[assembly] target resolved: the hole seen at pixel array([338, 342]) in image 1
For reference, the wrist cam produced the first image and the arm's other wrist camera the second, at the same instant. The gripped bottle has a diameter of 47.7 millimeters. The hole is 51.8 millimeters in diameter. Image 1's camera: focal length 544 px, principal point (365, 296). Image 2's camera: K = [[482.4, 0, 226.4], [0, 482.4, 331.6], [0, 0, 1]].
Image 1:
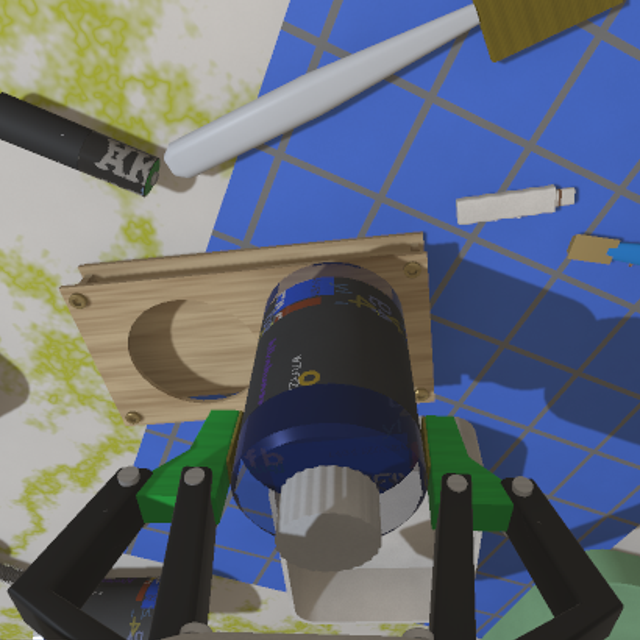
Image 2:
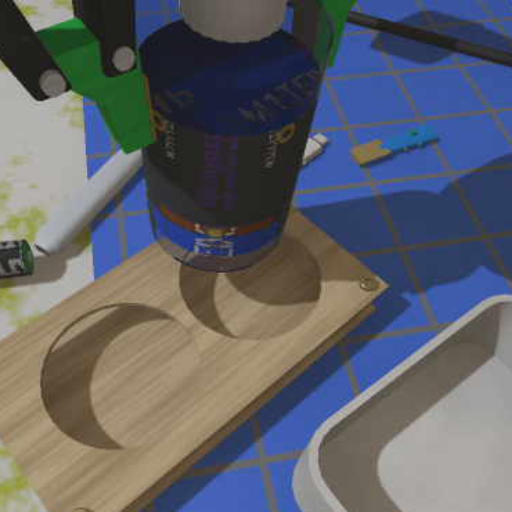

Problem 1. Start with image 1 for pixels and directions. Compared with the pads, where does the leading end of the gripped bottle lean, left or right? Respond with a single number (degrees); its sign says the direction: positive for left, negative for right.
+2.4
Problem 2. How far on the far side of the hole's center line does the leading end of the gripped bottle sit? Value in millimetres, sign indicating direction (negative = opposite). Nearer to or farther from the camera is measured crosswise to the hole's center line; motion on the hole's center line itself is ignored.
-20.1
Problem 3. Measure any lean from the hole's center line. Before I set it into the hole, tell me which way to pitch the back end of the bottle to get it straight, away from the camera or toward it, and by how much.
Toward the camera by 2.1°
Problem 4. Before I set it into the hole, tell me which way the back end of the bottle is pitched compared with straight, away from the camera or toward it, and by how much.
Away from the camera by 2.1°
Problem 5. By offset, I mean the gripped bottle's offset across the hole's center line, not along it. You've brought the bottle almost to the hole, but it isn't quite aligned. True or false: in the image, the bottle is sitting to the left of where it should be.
True
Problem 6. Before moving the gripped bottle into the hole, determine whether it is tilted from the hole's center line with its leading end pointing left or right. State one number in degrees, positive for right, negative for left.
-1.9
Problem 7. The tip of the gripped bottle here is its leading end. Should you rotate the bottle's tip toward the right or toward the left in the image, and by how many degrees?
Toward the right, 1.9°
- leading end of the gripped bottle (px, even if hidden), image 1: (334, 317)
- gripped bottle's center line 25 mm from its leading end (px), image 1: (333, 366)
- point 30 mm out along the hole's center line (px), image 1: (335, 396)
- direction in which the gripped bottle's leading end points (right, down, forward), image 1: [-0.03, -0.58, 0.82]
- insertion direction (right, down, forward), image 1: [0.00, -0.54, 0.84]
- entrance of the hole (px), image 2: (250, 277)
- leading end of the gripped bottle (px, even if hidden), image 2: (217, 220)
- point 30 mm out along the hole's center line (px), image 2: (256, 221)
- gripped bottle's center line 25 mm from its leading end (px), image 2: (221, 166)
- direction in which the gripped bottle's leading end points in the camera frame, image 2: [-0.06, 0.46, 0.88]
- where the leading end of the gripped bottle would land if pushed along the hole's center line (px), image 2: (217, 241)
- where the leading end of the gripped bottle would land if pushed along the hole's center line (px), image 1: (335, 298)
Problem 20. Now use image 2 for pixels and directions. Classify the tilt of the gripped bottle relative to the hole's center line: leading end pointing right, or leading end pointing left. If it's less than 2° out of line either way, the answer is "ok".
left
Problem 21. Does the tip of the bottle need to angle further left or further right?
Further right
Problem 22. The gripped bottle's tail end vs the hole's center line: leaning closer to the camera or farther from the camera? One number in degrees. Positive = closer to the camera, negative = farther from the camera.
+0.8
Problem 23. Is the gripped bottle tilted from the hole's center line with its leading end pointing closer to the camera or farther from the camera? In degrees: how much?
0.8° farther
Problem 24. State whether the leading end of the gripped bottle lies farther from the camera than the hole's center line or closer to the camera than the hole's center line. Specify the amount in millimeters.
15.6 mm farther
